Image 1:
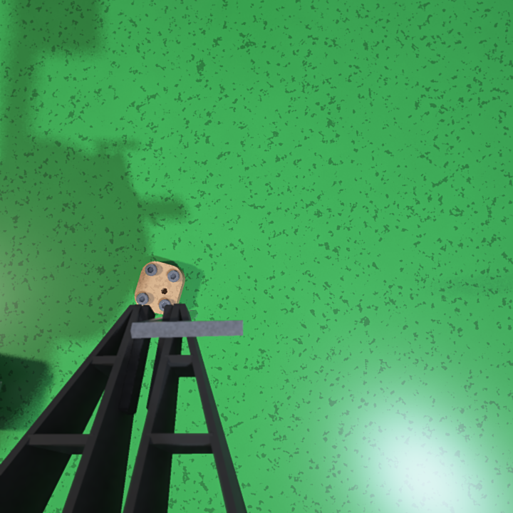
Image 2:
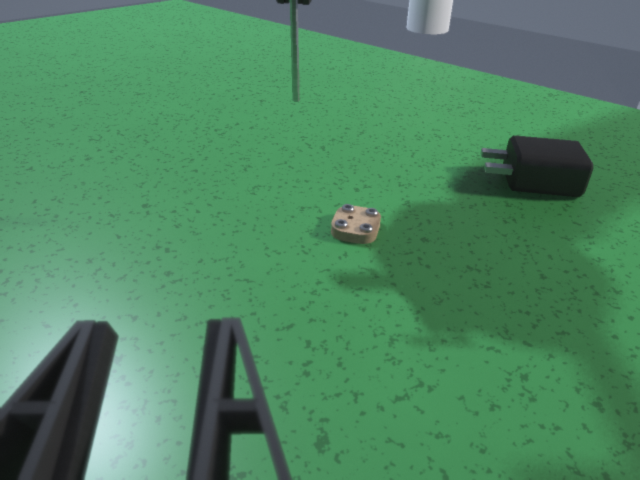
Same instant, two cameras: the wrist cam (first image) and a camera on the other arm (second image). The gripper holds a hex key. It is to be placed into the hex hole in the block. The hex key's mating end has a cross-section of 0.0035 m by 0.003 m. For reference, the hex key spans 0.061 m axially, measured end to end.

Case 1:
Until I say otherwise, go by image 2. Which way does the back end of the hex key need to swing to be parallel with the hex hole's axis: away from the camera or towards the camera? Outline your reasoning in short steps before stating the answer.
Tip at (296, 100)
30 mm back along its center line: (294, 36)
If it were straight, that would be at (296, 35)
The difference has a component of 0.9 px towards the camera
At about 0.55 px/mm, that's 0.9 / 0.55 = 1.6 mm
Its back end leans asin(1.6 / 30) = 3° that way, so its tip points away from the camera
=> Away
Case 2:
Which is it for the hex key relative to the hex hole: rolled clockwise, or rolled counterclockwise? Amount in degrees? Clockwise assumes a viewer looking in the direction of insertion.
Hard to tell from this view: probably between 2 degrees clockwise and 35 degrees counterclockwise. A closer look or another angle would help.
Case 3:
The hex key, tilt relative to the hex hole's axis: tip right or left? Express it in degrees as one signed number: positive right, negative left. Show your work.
Tip at (296, 100)
30 mm back along its center line: (294, 36)
If it were straight, that would be at (296, 35)
The difference has a component of 2.0 px left
At about 2.24 px/mm, that's 2.0 / 2.24 = 0.9 mm
Its back end leans asin(0.9 / 30) = 2° that way, so its tip points right
=> 2
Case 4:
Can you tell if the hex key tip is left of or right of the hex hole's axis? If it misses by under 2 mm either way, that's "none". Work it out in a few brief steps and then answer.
Tip at (296, 100), hex hole at (350, 217)
Gap along the axis ≈ 60.7 mm
Pushed straight in, it lands at (294, 210)
Its miss has a component of 55.6 px left
Scale that way ≈ 1.86 px/mm
Offset = 55.6 / 1.86 = 29.9 mm
=> Left
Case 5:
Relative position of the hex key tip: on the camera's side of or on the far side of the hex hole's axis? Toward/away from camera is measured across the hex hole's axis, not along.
Far side
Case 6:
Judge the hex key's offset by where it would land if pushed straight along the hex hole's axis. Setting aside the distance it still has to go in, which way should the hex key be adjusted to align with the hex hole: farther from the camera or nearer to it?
Nearer
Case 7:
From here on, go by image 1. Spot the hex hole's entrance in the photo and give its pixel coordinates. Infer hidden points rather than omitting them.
(164, 291)
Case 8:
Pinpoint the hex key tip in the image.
(193, 313)
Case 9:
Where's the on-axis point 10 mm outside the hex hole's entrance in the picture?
(158, 291)
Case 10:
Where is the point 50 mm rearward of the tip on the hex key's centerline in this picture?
(154, 325)
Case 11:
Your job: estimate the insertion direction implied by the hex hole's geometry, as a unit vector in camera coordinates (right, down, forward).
[0.02, 0.07, 1.00]
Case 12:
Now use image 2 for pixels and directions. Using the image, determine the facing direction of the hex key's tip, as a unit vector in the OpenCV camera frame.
[0.00, 0.80, 0.60]
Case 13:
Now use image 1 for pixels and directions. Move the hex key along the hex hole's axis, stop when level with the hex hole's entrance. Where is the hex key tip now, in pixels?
(217, 302)
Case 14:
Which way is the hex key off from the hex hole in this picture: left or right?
right
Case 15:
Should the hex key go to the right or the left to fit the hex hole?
It should go to the left.
